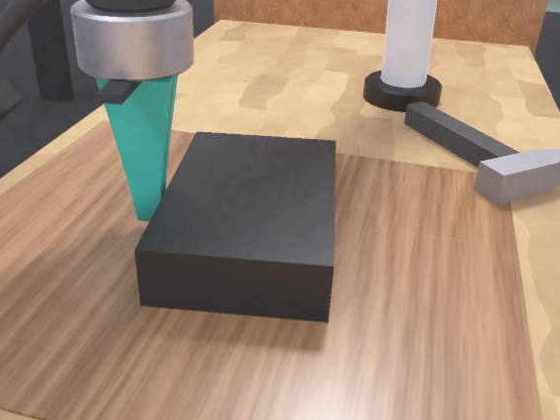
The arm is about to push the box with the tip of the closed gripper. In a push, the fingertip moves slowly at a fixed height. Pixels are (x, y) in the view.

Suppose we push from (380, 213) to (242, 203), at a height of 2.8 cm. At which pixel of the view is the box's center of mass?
(251, 211)

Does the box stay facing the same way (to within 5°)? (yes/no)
yes
